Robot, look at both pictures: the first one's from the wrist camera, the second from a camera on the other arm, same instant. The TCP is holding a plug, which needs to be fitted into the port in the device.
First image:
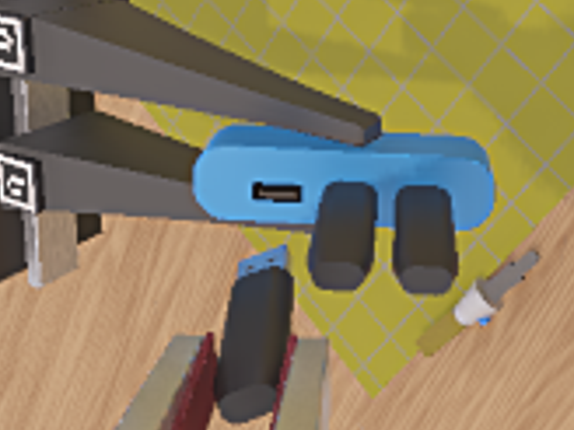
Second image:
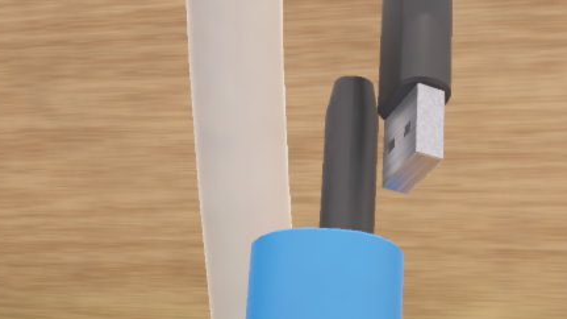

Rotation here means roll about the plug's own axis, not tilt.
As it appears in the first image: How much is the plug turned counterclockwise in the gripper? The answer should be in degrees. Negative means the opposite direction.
20.9
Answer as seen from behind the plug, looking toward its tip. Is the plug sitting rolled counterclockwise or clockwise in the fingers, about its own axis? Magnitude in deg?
20.9 degrees counterclockwise
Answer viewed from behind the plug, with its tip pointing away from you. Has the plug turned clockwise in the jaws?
no
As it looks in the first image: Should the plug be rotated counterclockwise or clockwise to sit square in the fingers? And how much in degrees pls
20.9 degrees clockwise
